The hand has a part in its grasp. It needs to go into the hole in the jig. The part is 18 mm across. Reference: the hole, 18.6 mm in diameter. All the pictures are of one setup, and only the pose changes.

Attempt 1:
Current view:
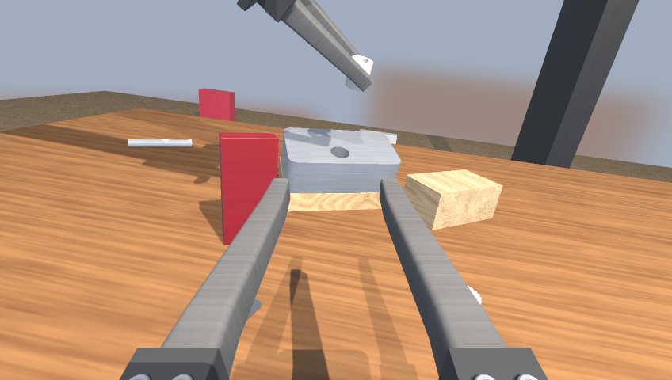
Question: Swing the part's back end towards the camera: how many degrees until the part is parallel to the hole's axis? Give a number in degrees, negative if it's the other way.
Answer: 0
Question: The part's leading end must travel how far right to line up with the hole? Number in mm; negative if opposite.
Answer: 0.0
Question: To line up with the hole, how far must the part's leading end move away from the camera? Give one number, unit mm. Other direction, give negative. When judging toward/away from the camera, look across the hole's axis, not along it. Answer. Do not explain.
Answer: 0.0

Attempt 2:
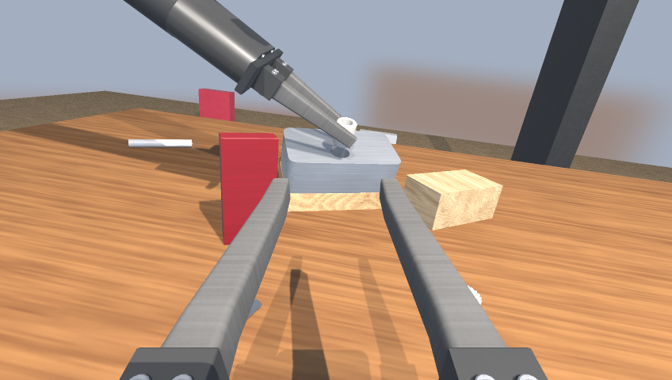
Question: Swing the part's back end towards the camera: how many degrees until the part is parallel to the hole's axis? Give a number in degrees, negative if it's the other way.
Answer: 0
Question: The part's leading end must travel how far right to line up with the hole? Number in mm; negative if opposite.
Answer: 0.0
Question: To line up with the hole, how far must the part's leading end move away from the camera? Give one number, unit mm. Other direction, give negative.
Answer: 0.0

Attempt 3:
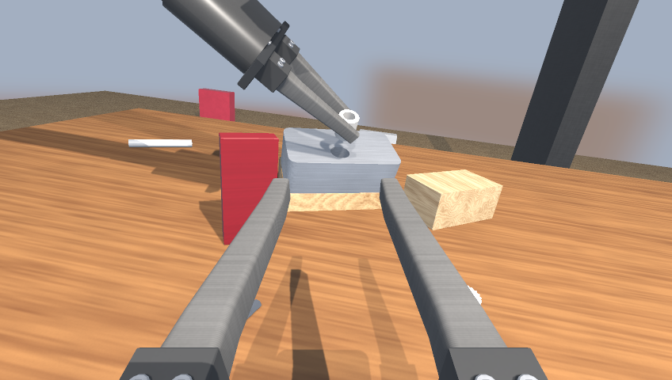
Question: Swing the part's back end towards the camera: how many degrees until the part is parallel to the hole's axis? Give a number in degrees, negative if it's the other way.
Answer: -10
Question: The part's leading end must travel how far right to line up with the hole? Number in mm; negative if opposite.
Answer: 0.0
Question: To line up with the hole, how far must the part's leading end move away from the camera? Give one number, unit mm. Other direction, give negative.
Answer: 0.0

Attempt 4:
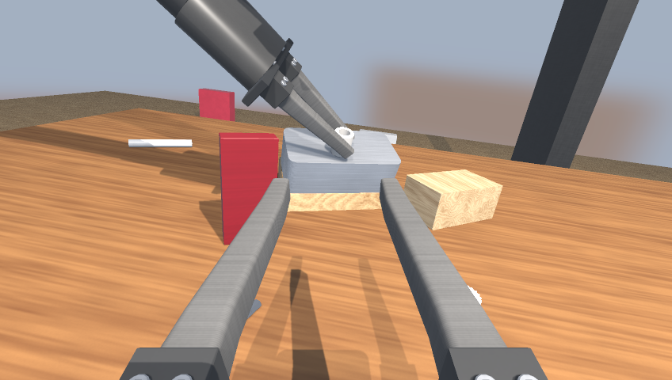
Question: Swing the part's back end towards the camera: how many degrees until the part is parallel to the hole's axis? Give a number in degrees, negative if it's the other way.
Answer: -2
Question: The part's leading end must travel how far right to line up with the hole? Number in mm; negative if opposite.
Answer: 0.2

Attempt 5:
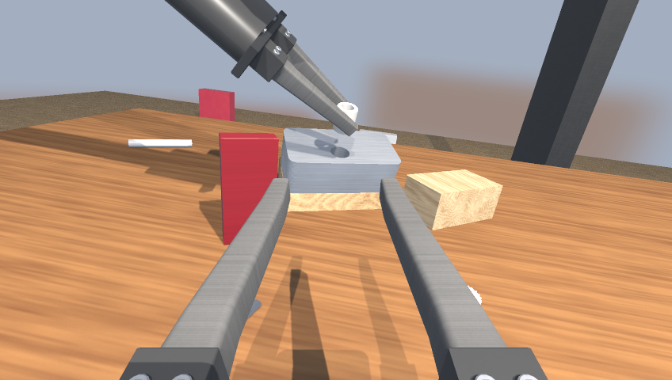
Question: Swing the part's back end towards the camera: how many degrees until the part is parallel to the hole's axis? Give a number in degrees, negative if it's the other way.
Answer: 0
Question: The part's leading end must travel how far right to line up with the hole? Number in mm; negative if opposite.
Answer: 2.4
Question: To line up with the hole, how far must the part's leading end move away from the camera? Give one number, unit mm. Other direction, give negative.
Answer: 5.7
